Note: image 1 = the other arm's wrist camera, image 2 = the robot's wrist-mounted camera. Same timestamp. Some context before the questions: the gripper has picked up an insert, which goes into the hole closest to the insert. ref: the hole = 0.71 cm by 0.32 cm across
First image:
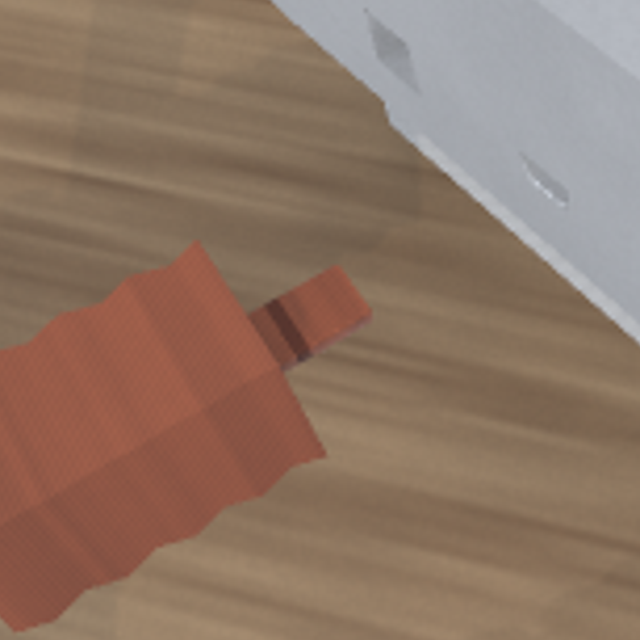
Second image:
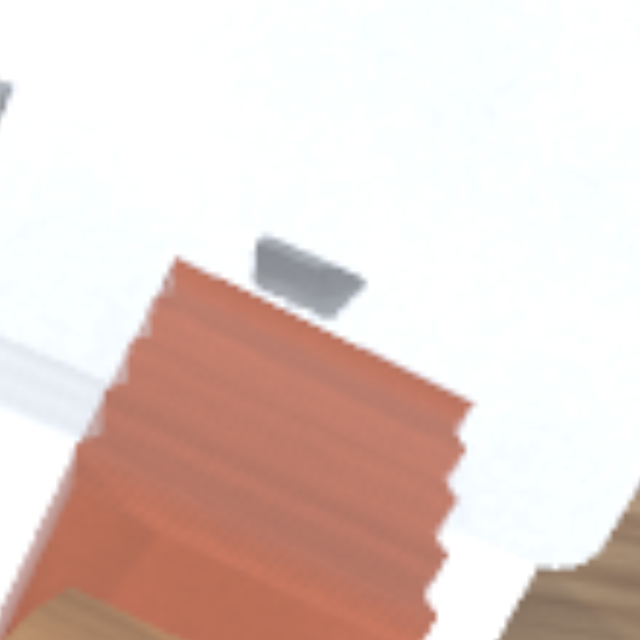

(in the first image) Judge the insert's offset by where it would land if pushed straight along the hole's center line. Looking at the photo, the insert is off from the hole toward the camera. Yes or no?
No
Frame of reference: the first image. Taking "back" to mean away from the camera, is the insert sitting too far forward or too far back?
too far back
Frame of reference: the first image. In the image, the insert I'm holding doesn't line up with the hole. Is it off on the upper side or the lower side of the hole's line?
upper
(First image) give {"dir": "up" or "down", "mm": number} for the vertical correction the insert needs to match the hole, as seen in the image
{"dir": "down", "mm": 1.3}
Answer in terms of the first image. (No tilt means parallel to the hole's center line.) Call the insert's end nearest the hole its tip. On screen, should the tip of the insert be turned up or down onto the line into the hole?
up
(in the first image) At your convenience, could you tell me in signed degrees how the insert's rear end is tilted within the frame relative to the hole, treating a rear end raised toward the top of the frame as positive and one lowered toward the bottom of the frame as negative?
+5°
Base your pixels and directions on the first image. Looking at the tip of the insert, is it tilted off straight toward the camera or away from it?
Toward
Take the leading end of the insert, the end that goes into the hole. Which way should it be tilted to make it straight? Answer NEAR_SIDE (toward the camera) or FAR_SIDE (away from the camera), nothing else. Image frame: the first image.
FAR_SIDE
